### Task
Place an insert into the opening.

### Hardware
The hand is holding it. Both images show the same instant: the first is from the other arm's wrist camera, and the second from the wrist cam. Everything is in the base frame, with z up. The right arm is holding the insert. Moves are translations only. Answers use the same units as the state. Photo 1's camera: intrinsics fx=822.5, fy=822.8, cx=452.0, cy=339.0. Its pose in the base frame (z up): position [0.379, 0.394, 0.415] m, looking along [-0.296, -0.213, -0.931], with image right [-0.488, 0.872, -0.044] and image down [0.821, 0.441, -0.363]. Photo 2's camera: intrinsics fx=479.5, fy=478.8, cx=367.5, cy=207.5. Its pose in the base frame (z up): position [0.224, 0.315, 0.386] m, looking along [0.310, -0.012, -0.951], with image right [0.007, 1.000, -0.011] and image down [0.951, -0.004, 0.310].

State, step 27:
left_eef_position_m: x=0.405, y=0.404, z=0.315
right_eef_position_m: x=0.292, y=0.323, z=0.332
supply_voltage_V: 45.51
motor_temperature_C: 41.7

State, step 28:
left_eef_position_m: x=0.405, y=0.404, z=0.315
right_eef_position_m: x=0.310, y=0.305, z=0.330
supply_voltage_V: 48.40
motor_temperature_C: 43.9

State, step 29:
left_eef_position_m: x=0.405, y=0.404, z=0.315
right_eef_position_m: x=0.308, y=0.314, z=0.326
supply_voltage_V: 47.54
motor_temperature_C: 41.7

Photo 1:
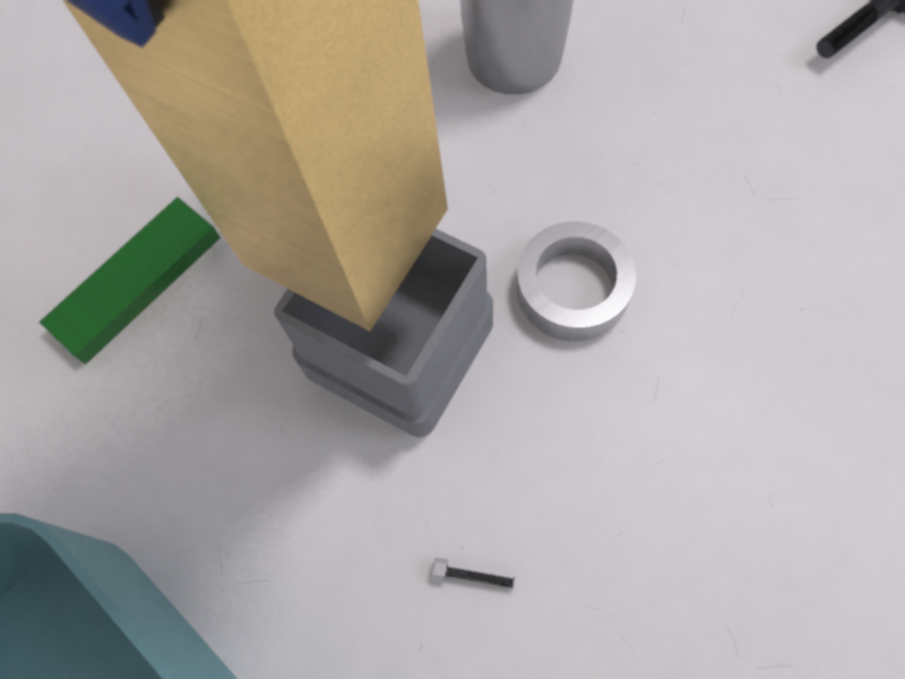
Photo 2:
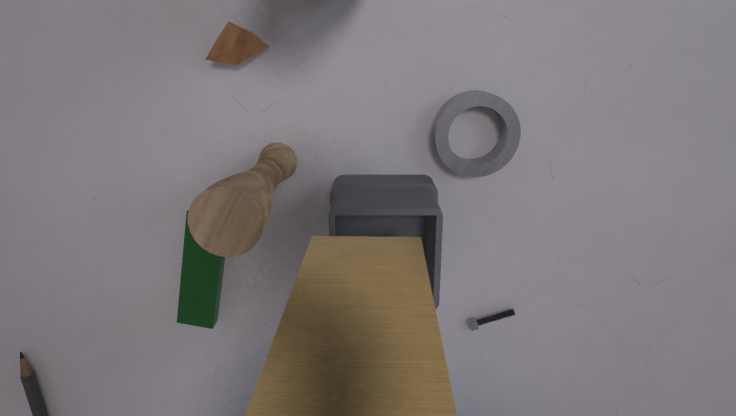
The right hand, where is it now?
x=0.308, y=0.314, z=0.326
